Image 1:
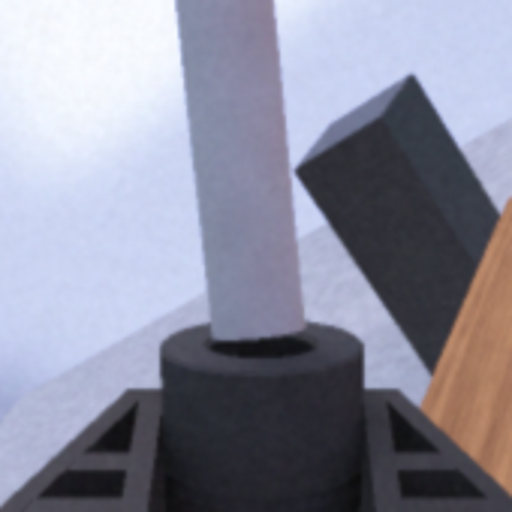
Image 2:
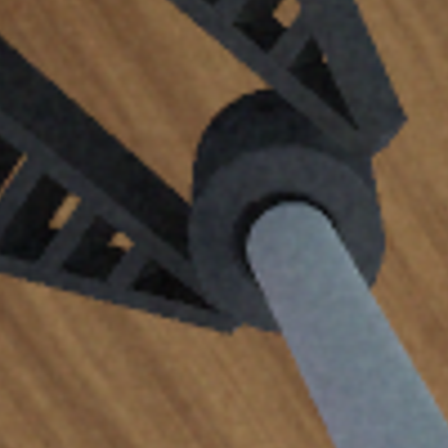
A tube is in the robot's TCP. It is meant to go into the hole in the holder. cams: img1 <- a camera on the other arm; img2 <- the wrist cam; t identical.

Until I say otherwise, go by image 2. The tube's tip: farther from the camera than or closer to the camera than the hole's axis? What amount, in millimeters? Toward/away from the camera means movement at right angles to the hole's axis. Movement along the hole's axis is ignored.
0.0 mm
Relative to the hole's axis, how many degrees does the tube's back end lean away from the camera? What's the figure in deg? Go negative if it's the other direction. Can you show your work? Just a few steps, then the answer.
Tip at (291, 246)
30 mm back along its center line: (348, 355)
If it were straight, that would be at (298, 354)
The difference has a component of 4.6 px farther from the camera
At about 8.97 px/mm, that's 4.6 / 8.97 = 0.5 mm
Its back end leans asin(0.5 / 30) = 1° that way, so its tip points closer to the camera
Answer: +1
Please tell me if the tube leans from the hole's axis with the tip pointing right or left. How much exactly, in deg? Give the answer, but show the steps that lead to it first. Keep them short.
Tip at (291, 246)
30 mm back along its center line: (348, 355)
If it were straight, that would be at (298, 354)
The difference has a component of 50.4 px right
At about 9.71 px/mm, that's 50.4 / 9.71 = 5.2 mm
Its back end leans asin(5.2 / 30) = 10° that way, so its tip points left
Answer: 10° left
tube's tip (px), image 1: (258, 332)
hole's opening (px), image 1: (261, 342)
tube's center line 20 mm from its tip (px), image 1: (239, 148)
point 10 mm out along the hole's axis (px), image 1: (261, 253)
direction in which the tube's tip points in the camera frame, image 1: [0.10, 0.97, 0.24]
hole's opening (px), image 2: (287, 243)
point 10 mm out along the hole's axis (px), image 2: (288, 276)
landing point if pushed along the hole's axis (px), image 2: (291, 243)
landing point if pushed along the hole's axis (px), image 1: (258, 341)
